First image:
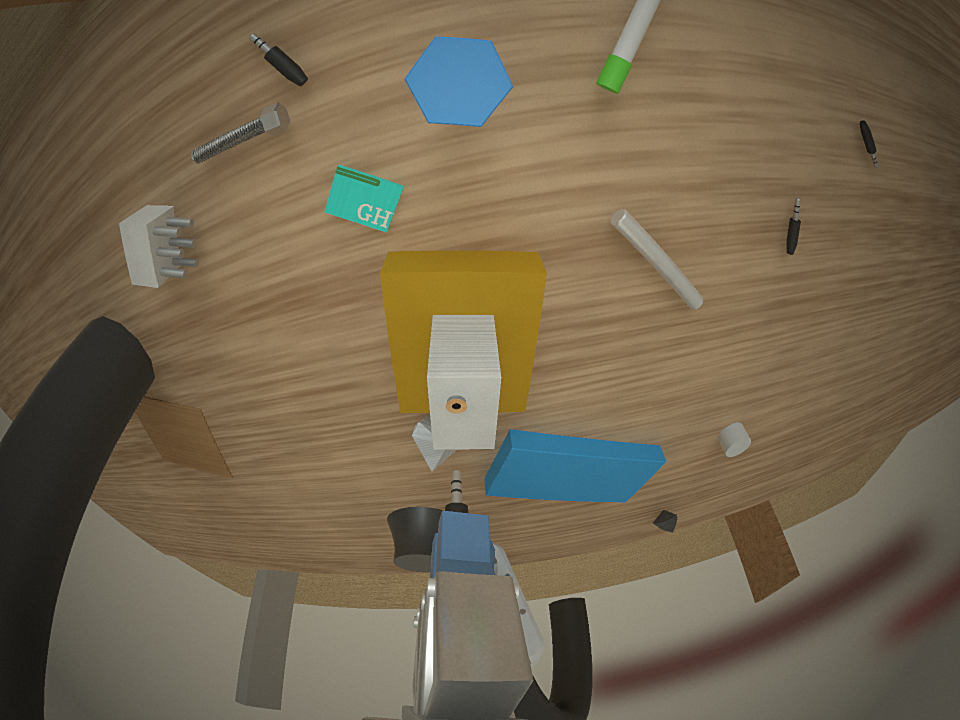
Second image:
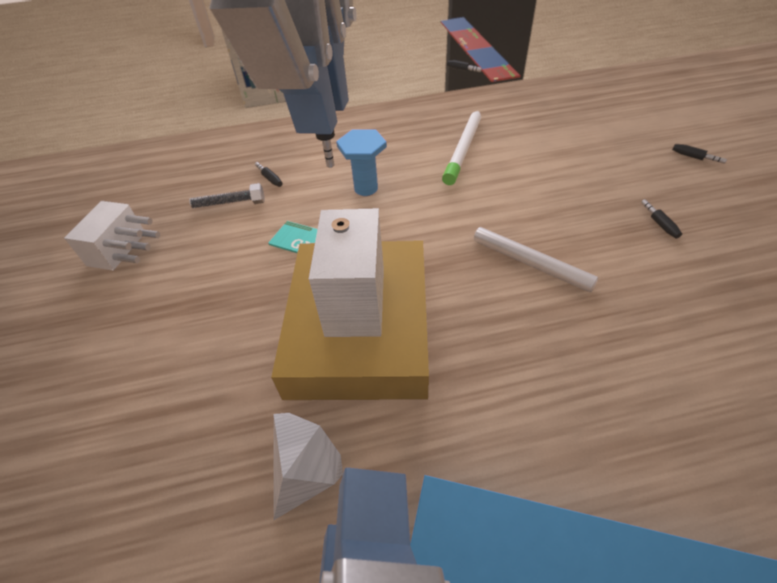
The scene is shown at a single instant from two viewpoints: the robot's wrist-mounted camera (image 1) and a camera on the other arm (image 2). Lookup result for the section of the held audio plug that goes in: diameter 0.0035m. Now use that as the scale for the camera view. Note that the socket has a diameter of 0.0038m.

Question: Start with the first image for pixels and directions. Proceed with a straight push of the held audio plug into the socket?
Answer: Yes. It's lined up and straight, so slide it straight in.
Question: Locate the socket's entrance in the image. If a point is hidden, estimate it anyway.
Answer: (456,406)
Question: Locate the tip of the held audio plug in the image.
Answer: (456,472)
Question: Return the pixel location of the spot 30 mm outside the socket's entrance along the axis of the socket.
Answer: (456,469)
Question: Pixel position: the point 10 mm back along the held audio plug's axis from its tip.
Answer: (456,497)
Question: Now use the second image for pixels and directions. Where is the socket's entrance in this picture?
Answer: (340,223)
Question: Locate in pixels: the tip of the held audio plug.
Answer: (330,166)
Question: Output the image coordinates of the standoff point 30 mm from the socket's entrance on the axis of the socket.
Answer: (331,169)
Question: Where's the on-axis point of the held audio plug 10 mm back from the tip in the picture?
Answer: (326,144)
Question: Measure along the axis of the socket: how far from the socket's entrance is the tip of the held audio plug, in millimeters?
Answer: 31.3 mm
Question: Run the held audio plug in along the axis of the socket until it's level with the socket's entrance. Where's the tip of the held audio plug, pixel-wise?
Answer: (340,223)
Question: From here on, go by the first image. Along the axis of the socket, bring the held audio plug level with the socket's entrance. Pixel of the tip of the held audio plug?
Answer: (456,406)
